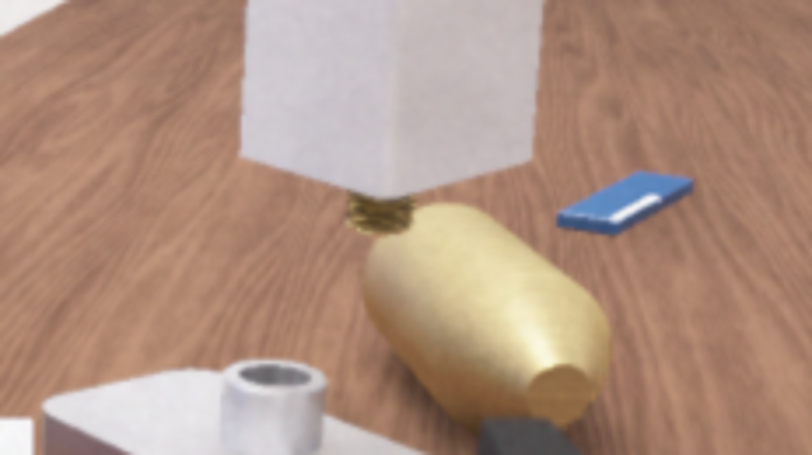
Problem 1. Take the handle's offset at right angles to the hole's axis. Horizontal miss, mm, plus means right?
13.2 mm
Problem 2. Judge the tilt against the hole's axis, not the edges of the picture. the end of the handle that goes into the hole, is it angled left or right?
right
